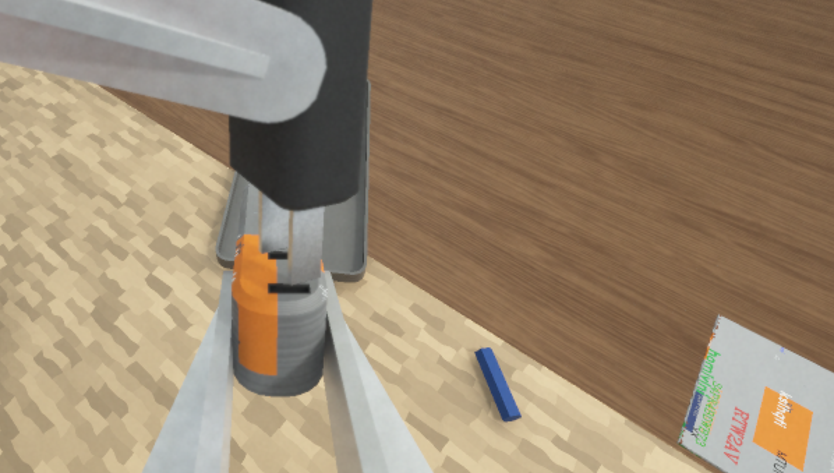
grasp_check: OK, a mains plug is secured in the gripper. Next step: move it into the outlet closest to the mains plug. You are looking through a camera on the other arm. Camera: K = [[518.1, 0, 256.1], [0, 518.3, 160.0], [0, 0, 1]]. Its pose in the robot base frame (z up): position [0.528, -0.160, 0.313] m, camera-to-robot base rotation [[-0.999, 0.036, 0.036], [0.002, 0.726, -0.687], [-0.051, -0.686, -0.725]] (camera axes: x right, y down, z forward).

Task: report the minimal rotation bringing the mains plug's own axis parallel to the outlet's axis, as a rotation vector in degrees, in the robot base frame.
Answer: [0, 0, 0]
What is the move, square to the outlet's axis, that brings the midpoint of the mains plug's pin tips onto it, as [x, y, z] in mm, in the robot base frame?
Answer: [-0.1, -3.1, -1.6]
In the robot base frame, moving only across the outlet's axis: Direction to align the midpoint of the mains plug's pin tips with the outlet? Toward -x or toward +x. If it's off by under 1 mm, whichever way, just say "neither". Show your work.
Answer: Move to the right ≈ 0.0 mm, along [-1.00, 0.06, -0.02]
Move further from the camera ≈ 3.4 mm, along [-0.05, -0.89, -0.45]
x: 0.0 × -1.0 + 3.4 × -0.05 = -0.2 mm
So: neither
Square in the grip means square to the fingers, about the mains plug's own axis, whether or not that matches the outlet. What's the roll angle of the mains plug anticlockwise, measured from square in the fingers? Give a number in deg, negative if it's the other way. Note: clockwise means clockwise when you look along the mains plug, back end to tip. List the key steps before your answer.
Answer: Across its tip, its midline runs from [274, 268] to [302, 261]
Square in the fingers, that would run from [272, 264] to [304, 264]
So it's rolled about 24° anticlockwise
So: 24
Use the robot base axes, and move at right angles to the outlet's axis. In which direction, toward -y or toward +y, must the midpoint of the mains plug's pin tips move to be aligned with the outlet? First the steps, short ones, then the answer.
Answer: Move to the right ≈ 0.0 mm, along [-1.00, 0.06, -0.02]
Move further from the camera ≈ 3.4 mm, along [-0.05, -0.89, -0.45]
y: 0.0 × 0.06 + 3.4 × -0.89 = -3.0 mm
So: -y
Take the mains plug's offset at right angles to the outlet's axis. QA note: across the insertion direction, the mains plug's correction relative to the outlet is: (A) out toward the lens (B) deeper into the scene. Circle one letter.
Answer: B
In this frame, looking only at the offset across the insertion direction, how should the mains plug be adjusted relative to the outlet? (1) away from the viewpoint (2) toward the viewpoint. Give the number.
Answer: 1
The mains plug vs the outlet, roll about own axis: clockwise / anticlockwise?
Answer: Anticlockwise
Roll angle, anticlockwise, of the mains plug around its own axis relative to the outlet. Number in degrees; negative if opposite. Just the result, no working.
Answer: 26
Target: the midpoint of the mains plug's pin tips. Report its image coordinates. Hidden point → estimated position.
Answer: [288, 264]
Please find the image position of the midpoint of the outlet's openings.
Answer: [287, 271]
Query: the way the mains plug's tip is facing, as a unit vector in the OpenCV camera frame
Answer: [0.00, 0.94, 0.34]
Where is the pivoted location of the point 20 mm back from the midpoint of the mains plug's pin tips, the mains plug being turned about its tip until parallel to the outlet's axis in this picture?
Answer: [290, 170]
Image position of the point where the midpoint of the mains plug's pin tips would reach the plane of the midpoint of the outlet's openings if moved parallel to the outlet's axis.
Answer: [287, 280]
